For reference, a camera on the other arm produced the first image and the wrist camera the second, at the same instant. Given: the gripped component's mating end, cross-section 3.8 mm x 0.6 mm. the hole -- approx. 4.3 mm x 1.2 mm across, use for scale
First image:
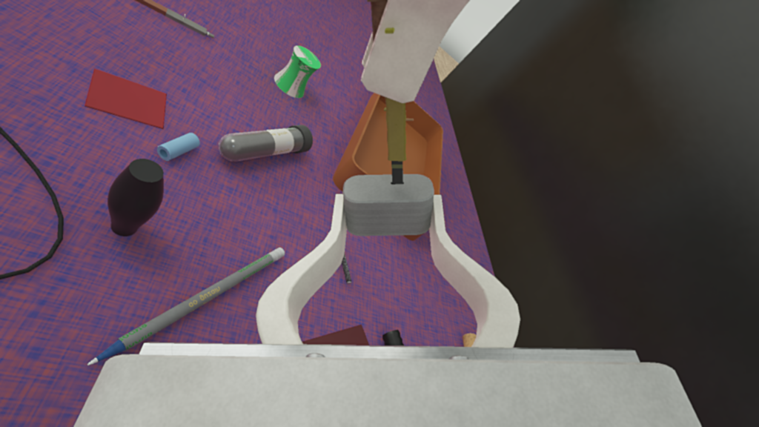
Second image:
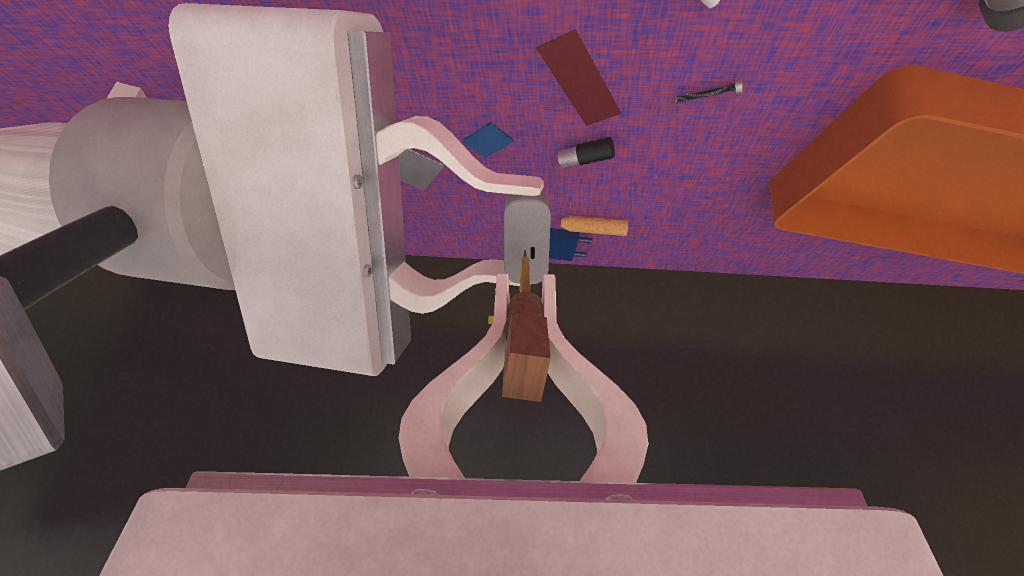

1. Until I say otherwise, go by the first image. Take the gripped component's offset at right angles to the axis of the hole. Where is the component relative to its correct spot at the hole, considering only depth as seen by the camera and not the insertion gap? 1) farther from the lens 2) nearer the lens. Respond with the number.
2
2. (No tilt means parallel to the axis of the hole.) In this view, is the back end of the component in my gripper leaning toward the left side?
Yes
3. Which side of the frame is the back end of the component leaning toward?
Left
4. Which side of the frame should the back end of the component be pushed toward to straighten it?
Right
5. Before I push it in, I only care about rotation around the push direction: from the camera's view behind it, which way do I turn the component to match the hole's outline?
Counterclockwise
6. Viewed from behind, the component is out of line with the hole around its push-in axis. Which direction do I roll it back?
Counterclockwise
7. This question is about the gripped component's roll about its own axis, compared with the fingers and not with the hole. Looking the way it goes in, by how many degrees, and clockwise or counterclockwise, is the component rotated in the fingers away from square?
It's rotated 8° clockwise away from square.
